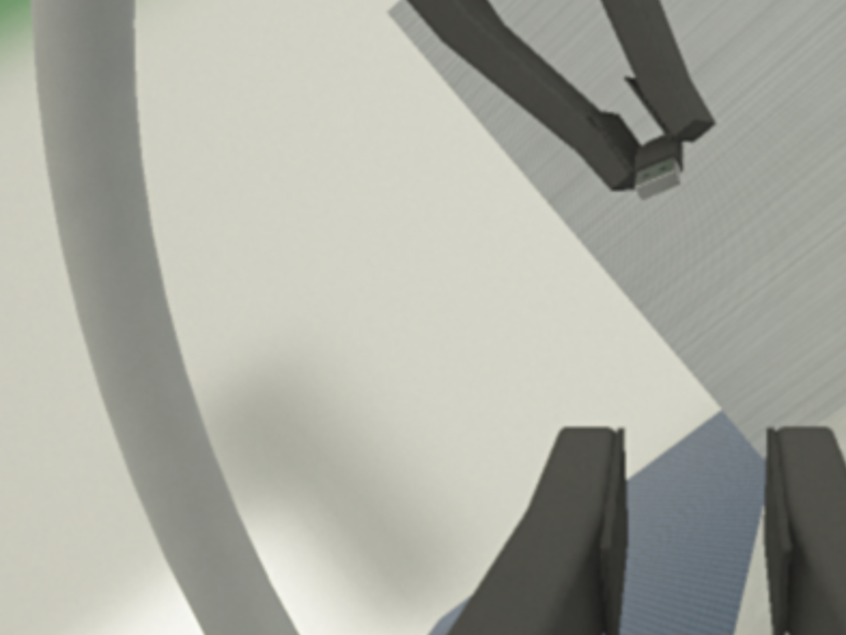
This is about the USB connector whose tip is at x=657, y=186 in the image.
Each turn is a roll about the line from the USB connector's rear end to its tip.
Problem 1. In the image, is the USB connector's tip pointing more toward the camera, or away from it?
Toward
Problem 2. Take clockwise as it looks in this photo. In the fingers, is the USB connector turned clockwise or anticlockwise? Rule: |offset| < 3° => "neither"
Clockwise
